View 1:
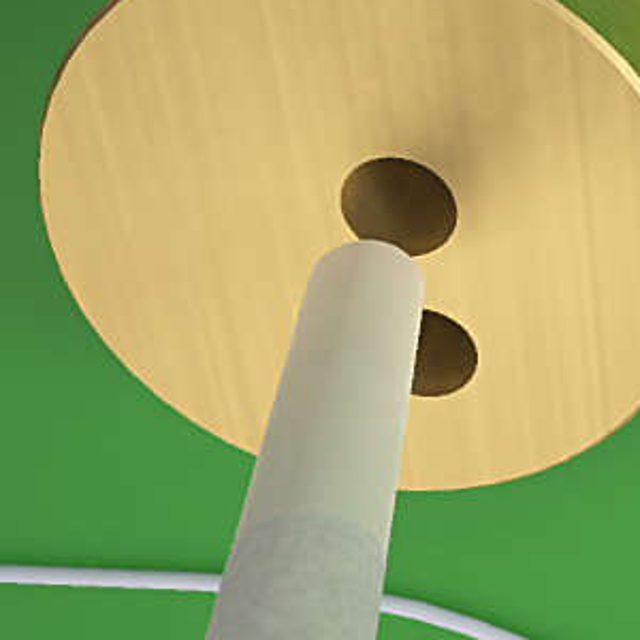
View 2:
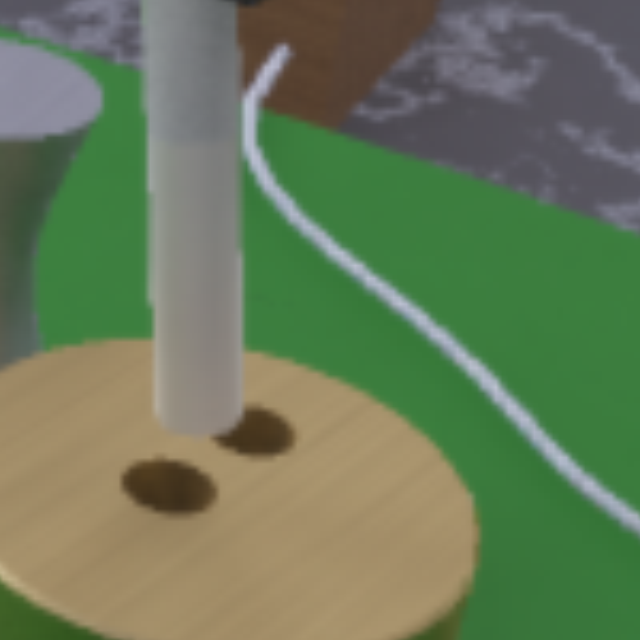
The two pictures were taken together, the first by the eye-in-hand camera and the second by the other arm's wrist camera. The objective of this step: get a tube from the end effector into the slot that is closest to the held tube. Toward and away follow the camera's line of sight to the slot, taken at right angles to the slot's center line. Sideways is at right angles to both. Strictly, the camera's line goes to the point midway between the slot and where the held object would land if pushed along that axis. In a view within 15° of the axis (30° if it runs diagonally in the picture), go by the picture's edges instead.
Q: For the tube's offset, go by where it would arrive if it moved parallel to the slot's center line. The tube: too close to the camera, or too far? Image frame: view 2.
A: Too far
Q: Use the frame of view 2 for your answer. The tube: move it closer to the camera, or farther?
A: Closer
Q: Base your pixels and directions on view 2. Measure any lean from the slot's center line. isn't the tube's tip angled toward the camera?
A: yes
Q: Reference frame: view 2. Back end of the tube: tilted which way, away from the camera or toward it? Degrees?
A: Away from the camera, 6°
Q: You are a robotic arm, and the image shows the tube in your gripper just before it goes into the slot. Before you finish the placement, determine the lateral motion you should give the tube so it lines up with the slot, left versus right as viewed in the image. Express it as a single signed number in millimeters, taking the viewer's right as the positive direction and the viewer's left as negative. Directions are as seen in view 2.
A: -1.8 mm
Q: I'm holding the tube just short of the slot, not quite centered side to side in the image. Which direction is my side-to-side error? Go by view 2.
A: Rightward.
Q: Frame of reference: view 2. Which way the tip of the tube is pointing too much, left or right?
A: It points too much to the right.
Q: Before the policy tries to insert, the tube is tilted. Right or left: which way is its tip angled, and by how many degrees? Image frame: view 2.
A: Right, 10 degrees
